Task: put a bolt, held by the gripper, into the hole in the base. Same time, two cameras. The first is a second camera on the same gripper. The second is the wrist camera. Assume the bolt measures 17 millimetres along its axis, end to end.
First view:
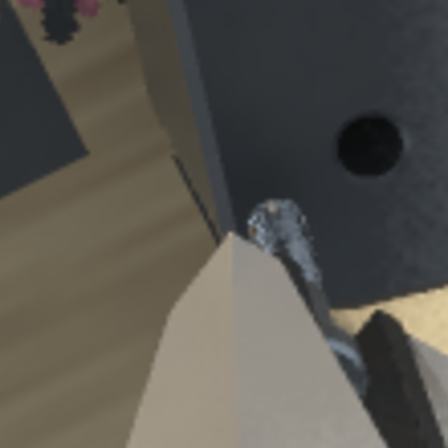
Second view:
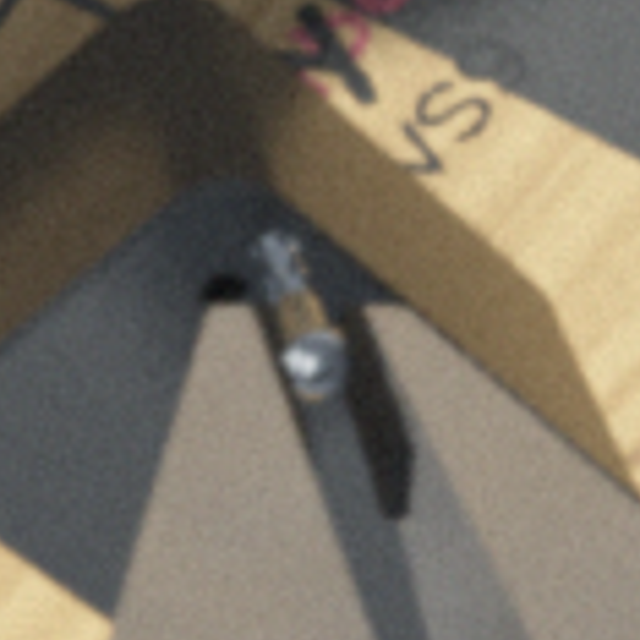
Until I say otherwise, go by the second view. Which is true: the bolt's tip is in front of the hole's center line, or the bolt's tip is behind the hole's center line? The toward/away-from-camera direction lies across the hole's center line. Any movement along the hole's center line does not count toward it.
in front

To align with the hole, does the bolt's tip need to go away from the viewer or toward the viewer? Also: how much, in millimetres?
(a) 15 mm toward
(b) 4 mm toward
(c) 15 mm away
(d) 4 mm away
d

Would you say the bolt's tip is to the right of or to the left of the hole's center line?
right

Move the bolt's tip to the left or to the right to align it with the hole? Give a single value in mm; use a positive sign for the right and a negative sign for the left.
-4

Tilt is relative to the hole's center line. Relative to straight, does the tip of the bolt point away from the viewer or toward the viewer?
away

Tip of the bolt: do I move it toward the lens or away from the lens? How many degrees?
Toward the lens, 10°

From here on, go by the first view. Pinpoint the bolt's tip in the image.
[276, 223]

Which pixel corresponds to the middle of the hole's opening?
[371, 148]

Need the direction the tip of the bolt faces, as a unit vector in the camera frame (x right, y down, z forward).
[0.09, -0.42, 0.90]

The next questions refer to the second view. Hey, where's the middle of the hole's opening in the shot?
[225, 294]

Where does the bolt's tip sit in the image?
[275, 250]

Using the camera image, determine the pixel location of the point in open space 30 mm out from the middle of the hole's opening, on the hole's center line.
[303, 572]

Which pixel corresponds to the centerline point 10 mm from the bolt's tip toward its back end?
[297, 314]

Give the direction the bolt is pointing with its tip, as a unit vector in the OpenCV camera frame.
[0.05, -0.42, 0.91]

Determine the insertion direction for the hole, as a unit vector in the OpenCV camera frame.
[0.00, -0.56, 0.83]

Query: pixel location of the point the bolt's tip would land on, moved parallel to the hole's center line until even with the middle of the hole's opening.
[269, 231]

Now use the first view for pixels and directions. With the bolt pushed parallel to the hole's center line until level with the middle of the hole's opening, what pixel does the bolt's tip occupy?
[268, 209]
